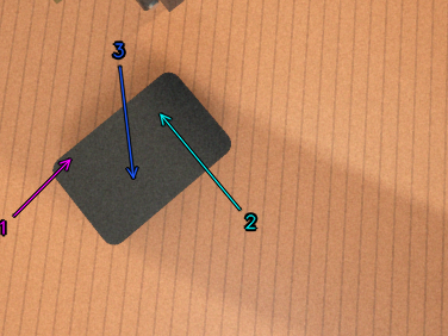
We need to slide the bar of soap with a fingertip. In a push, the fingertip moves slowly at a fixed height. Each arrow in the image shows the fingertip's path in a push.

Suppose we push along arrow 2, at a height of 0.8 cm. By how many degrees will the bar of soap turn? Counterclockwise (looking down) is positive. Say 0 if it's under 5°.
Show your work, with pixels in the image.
The push goes from [239, 209] to [160, 114].
In the image, it goes mostly up.
The center of mass is at [144, 155].
The push's line passes right of the center of mass.
Pushing up, right of the center of mass, turns it counterclockwise.
Answer: 42
